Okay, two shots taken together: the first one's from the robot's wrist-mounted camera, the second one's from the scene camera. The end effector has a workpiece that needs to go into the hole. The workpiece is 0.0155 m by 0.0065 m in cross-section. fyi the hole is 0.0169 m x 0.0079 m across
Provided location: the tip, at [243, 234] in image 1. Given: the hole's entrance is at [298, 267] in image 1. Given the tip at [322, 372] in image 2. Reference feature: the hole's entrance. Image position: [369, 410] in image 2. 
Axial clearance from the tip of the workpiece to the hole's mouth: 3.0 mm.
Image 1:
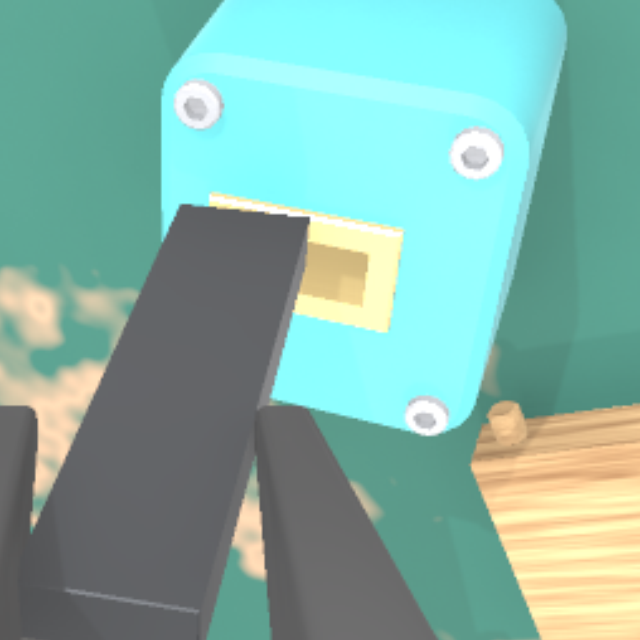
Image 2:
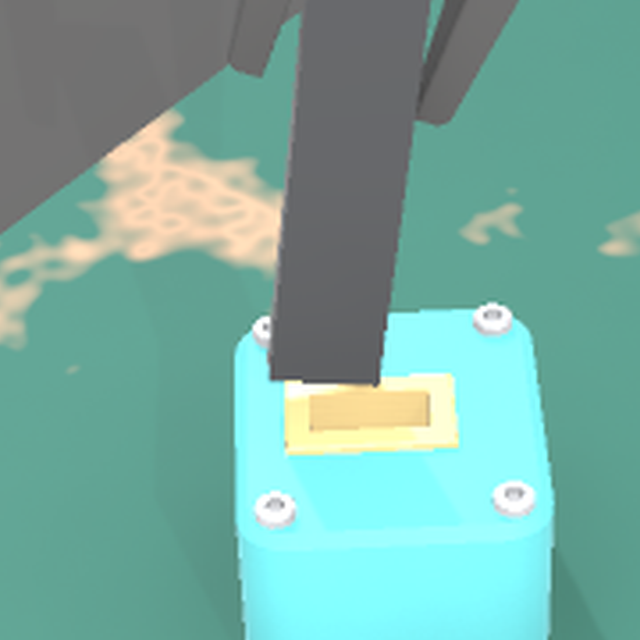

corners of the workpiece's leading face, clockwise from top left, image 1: [180, 202], [310, 216], [305, 265], [179, 251]
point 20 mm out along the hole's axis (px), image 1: [249, 365]
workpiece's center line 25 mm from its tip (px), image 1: [203, 347]
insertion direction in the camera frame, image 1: [0.36, -0.66, 0.66]
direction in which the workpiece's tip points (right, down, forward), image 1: [0.23, -0.61, 0.76]
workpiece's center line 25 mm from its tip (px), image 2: [340, 215]
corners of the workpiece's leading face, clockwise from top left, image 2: [267, 356], [376, 361], [378, 387], [268, 382]
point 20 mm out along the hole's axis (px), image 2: [366, 295]
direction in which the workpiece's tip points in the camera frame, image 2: [-0.06, 0.77, 0.64]
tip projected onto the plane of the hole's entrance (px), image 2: [323, 388]
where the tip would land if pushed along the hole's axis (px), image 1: [251, 220]
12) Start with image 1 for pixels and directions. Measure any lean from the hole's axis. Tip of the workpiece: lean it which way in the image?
Right
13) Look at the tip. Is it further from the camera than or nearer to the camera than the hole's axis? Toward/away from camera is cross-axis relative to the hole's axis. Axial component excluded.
nearer
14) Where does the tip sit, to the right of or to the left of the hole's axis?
left
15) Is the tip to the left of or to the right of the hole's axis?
left
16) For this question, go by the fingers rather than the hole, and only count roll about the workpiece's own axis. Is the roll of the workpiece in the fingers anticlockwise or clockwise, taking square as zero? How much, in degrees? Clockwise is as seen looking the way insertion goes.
0 degrees
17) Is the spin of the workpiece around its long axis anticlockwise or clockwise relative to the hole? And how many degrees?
1 degree anticlockwise
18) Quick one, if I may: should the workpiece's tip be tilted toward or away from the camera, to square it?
Toward
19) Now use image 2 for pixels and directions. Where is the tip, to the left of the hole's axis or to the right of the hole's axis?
left
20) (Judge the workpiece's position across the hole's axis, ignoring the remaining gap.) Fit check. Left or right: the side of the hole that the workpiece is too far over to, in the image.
Left
